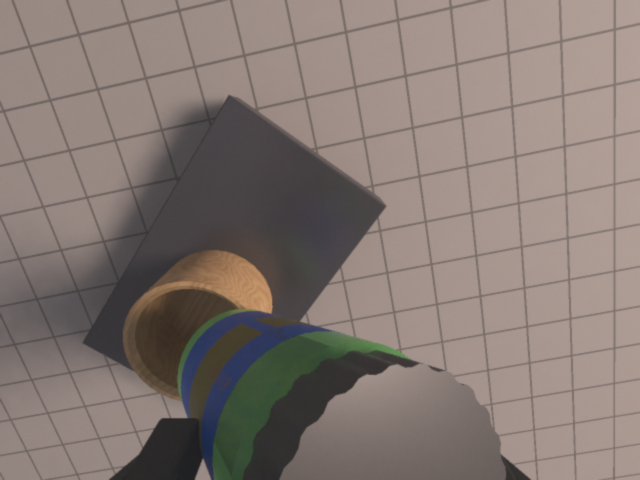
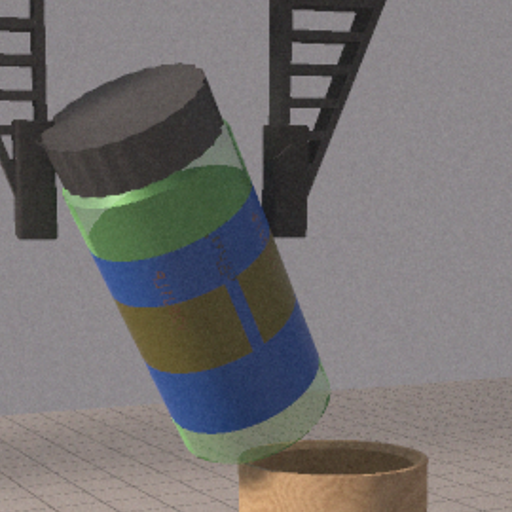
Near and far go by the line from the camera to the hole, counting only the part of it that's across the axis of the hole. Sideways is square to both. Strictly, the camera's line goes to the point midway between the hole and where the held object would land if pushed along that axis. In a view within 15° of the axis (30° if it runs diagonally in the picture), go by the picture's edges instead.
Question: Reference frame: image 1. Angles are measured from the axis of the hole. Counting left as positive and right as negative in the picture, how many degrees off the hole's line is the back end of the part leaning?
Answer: -14°

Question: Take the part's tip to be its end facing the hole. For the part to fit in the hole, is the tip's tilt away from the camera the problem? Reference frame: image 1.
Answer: Yes

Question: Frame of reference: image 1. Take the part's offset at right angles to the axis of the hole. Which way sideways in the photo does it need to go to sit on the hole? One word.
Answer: left
